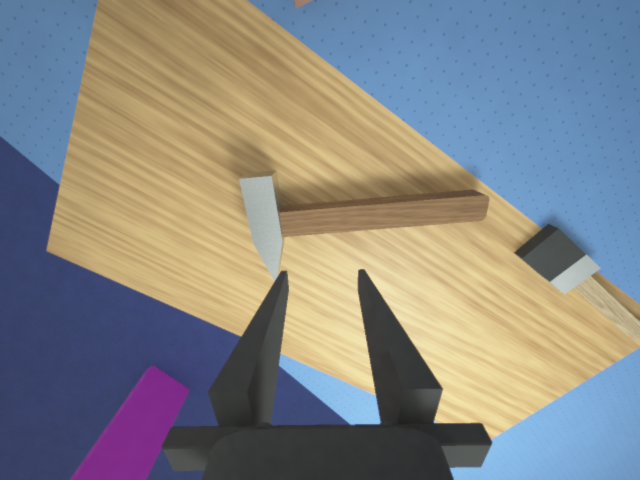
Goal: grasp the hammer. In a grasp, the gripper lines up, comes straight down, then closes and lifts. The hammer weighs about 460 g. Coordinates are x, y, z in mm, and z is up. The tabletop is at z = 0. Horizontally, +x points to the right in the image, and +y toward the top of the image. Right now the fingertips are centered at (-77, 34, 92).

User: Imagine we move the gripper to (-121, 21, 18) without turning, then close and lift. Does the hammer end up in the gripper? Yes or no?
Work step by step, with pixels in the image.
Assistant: Open fingertips: (250, 246) and (297, 245)
Their height above the table: 18 mm
Way in: clear.
The fingers overlap it by 8 mm from their tips.
Width at the pads: 26 mm
Once gripped, the pads press on it head-on.
Weight: about 460 g
Center of mass: (279, 219), 25 mm horizontally from the middle of where it's gripped
The pads can hold that.
Answer: Yes
